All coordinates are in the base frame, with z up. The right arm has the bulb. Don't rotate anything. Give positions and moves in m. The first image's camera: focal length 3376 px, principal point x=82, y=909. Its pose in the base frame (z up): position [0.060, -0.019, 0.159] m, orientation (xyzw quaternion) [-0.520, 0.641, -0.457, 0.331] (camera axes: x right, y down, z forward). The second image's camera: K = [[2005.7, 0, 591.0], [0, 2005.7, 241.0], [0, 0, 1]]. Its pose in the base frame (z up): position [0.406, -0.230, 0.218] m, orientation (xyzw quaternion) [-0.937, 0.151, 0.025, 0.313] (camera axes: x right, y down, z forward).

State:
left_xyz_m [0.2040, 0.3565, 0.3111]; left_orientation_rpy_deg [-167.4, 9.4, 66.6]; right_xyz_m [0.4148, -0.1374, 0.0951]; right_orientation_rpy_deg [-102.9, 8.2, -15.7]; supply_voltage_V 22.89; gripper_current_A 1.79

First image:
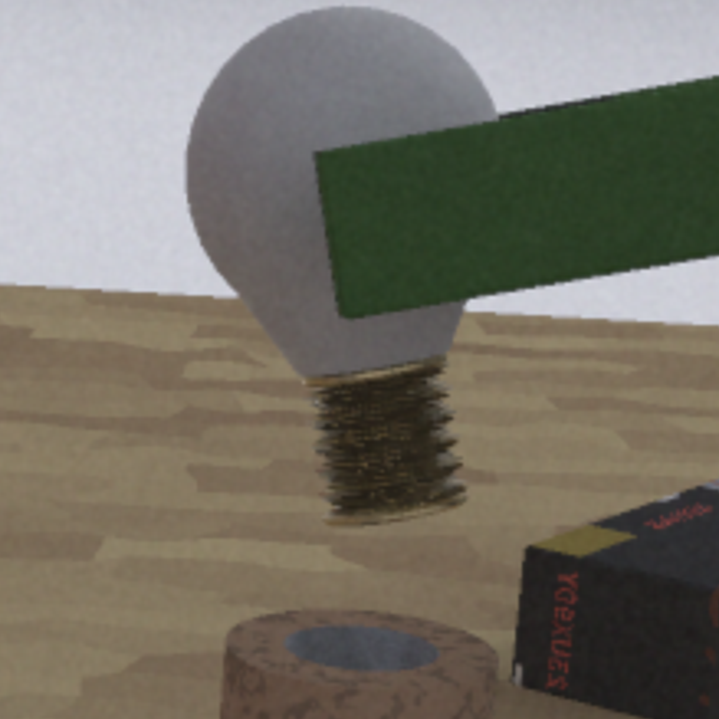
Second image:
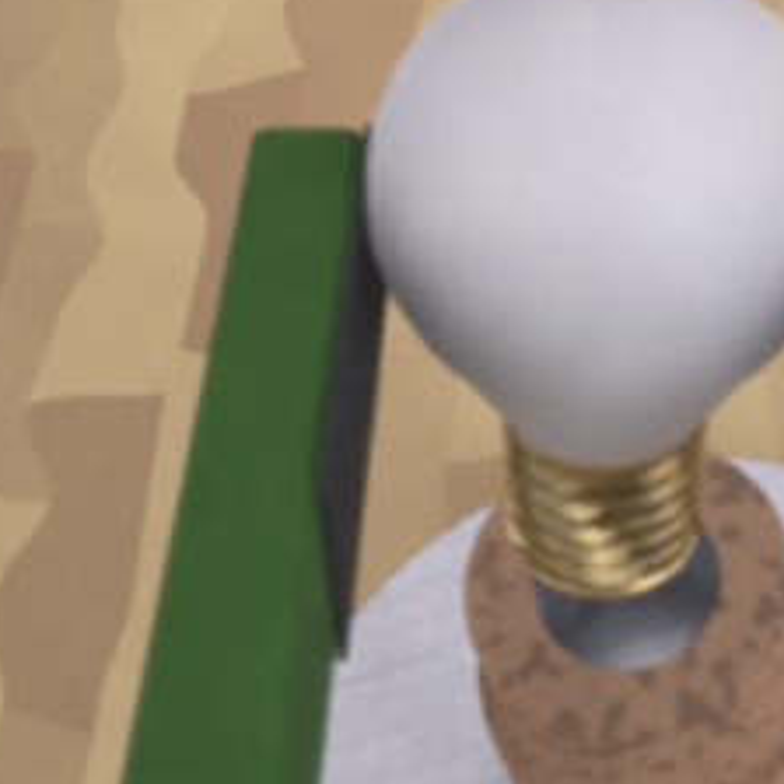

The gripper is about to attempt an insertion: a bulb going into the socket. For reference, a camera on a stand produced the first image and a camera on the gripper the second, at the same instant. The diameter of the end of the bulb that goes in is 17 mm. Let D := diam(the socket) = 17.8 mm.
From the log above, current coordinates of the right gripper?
[0.4148, -0.1374, 0.0951]
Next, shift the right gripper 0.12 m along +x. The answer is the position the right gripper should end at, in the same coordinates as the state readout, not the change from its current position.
[0.5348, -0.1374, 0.0951]
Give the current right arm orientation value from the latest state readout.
[-102.9, 8.2, -15.7]
